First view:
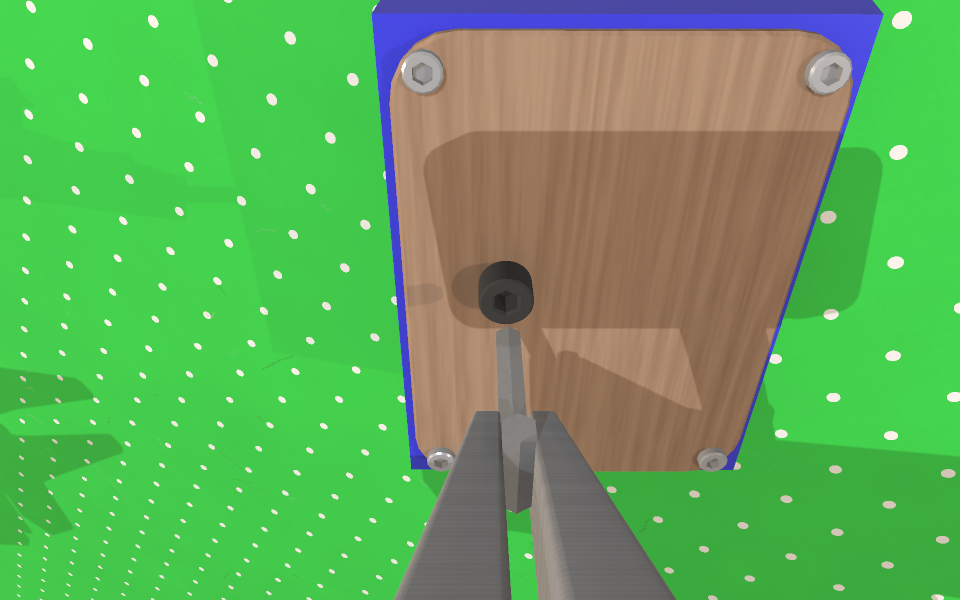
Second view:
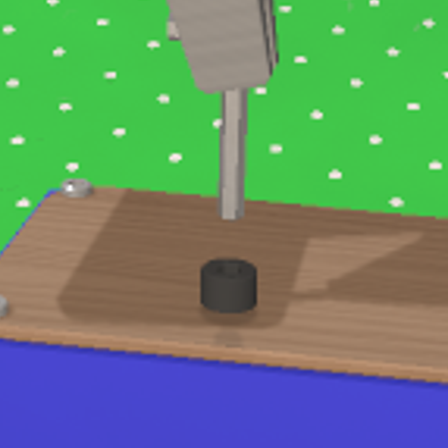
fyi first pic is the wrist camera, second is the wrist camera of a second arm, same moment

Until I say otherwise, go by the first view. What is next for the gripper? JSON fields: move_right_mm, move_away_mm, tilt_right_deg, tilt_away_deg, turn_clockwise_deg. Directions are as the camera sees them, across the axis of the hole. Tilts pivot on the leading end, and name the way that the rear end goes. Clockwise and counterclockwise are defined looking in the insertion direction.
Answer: {"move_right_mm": 0.1, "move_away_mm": 0.1, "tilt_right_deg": 0, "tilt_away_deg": 0, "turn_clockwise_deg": 0}
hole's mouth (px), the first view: (506, 303)
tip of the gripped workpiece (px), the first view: (507, 335)
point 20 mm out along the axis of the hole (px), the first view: (510, 380)
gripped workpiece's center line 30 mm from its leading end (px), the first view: (516, 483)
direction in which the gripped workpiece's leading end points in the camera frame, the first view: [0.00, -0.57, 0.82]
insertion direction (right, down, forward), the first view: [0.00, -0.57, 0.82]
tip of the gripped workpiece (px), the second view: (230, 216)
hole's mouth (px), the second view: (229, 267)
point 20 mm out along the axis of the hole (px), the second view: (232, 154)
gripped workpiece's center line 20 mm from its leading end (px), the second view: (234, 98)
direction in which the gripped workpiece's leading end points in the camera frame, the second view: [-0.06, 0.86, 0.50]
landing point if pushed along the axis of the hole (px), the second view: (228, 268)
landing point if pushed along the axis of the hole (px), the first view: (506, 303)
